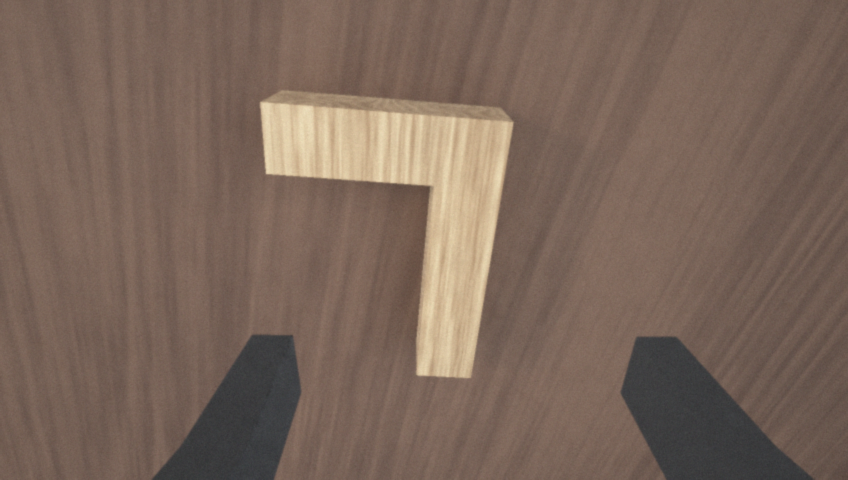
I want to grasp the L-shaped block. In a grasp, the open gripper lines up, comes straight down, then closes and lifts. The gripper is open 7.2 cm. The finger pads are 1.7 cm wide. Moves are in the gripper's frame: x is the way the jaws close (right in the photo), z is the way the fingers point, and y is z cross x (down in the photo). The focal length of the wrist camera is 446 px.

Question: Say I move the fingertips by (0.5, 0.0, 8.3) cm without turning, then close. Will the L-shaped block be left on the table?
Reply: No.
